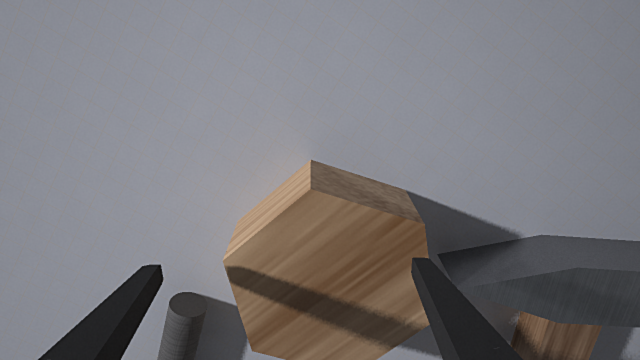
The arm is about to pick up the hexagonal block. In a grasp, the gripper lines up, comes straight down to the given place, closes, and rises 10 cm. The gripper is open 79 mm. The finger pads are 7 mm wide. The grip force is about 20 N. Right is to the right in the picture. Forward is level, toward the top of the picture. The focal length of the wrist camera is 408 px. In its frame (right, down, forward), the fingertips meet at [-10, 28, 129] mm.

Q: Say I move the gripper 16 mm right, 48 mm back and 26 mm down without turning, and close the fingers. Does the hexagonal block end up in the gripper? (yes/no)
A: no

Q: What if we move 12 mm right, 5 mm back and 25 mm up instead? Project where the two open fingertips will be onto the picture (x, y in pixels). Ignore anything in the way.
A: [175, 341] and [475, 332]

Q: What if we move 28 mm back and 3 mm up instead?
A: [170, 350] and [407, 343]
